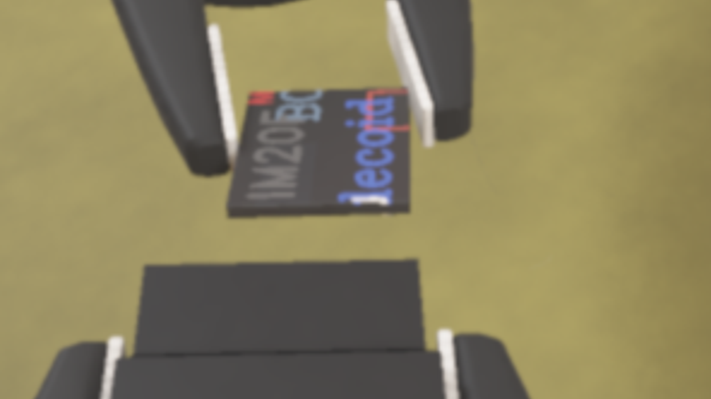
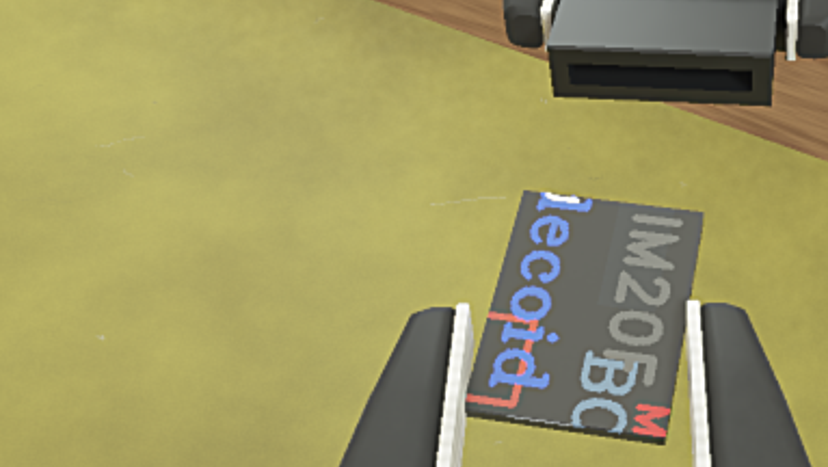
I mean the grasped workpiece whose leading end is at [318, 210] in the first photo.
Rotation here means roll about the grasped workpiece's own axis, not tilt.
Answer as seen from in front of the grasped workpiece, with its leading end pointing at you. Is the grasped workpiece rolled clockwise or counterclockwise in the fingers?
Clockwise
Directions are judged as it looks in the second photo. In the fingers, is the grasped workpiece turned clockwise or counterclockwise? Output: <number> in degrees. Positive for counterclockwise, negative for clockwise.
2
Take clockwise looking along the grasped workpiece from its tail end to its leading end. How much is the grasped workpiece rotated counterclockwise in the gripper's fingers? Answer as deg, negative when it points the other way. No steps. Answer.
2
